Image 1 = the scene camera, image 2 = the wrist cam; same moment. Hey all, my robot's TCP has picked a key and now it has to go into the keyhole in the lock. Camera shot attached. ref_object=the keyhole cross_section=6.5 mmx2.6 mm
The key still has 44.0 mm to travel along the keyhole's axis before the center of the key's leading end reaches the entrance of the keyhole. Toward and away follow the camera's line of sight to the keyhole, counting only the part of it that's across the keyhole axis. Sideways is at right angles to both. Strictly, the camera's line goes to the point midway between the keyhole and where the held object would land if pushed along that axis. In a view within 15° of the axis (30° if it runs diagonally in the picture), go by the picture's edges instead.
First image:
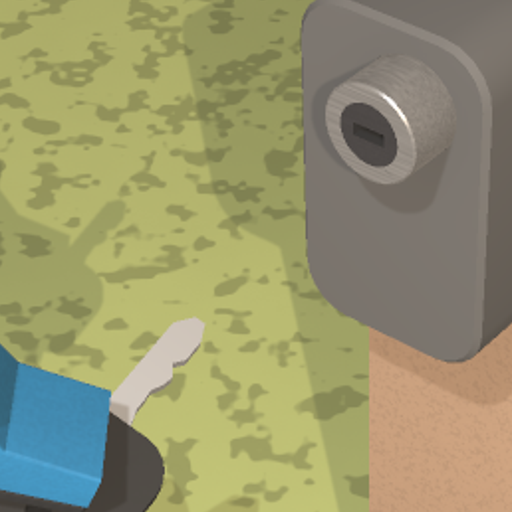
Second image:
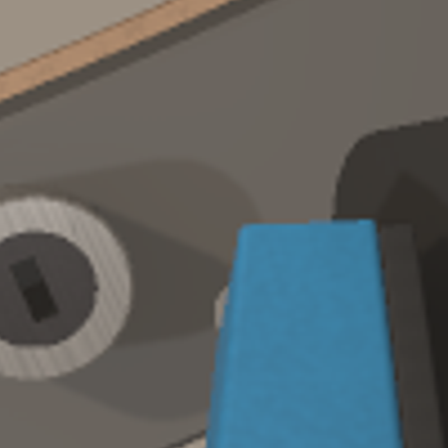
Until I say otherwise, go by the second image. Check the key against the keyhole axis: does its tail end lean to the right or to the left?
right
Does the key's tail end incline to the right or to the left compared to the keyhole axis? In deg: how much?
14° right
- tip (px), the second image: (228, 311)
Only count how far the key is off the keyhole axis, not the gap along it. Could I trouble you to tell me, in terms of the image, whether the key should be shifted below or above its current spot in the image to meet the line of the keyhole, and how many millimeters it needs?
Below, 5 mm
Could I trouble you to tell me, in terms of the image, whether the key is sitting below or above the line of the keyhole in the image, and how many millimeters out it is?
Above, 5 mm
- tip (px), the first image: (199, 323)
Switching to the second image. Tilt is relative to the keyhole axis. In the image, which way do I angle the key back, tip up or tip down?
Tip up
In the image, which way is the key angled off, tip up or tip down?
Tip down
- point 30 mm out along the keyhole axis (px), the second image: (60, 347)
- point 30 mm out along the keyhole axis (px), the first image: (252, 218)
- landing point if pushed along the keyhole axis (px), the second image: (152, 237)
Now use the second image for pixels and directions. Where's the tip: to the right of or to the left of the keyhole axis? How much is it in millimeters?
11 mm right
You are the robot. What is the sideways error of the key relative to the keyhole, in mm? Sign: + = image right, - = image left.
+11 mm
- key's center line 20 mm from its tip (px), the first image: (121, 415)
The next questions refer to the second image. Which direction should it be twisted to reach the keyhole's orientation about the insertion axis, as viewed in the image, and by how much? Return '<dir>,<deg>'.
counterclockwise,24
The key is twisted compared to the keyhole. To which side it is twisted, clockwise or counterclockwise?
Clockwise
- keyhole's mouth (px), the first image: (368, 134)
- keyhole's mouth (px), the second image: (34, 289)
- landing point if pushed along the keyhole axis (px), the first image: (369, 195)
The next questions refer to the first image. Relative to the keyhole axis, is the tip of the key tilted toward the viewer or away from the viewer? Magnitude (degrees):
11° toward
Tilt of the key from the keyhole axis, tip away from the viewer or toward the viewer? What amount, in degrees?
11° toward
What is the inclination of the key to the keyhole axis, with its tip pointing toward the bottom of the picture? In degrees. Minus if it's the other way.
-12
